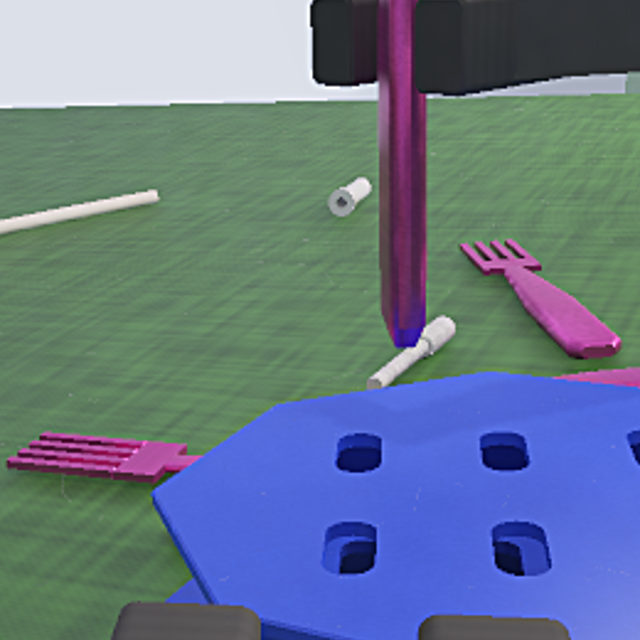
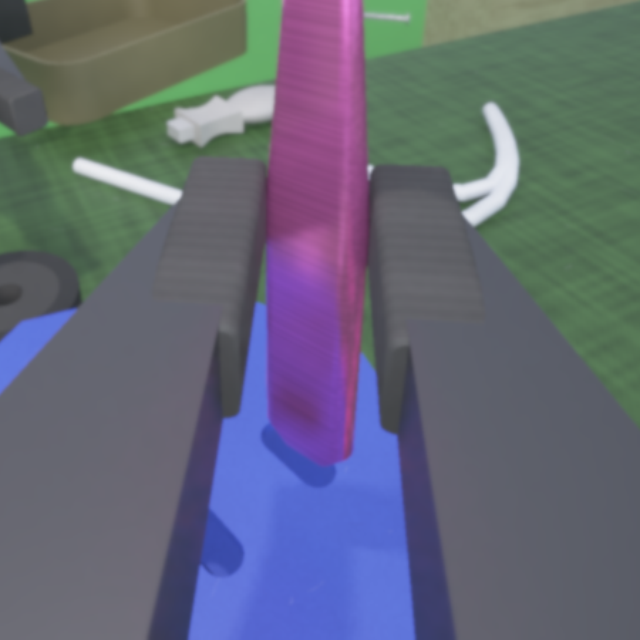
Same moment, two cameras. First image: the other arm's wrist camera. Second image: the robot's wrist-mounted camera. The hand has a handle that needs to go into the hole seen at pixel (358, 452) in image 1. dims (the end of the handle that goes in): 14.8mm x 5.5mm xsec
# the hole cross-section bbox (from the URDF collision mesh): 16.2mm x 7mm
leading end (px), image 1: (402, 340)
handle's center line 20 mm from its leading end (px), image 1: (402, 210)
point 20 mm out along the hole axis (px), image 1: (357, 328)
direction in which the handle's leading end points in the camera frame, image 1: [0.08, 0.89, 0.44]
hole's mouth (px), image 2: (297, 452)
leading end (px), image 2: (308, 447)
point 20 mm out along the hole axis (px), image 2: (299, 372)
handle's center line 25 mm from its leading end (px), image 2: (312, 326)
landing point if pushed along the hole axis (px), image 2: (306, 509)
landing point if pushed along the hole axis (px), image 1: (402, 432)
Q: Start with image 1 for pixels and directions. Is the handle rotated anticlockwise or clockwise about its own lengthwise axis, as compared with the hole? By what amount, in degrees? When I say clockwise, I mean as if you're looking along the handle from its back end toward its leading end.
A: 10 deg anticlockwise
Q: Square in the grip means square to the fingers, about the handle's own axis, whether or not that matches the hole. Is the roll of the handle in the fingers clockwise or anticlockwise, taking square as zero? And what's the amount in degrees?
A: 31 deg clockwise
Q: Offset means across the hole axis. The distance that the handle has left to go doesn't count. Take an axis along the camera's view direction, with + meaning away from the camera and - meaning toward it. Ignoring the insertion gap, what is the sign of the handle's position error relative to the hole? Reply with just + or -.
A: +
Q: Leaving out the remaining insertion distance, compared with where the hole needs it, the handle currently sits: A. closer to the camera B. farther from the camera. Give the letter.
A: B
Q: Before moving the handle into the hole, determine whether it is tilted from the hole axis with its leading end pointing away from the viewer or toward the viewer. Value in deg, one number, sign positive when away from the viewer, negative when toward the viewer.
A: 0
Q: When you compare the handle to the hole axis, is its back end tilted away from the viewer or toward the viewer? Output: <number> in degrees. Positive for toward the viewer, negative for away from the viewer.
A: 0
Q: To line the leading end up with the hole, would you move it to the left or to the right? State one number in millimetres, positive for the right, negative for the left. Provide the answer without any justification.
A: -6.9
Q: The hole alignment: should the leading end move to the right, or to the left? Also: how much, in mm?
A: 6.9 mm left
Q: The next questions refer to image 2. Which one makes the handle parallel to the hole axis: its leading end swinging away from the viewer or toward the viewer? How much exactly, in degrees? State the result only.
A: 0 deg
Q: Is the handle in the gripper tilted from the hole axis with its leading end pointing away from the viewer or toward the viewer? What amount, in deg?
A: 0 deg
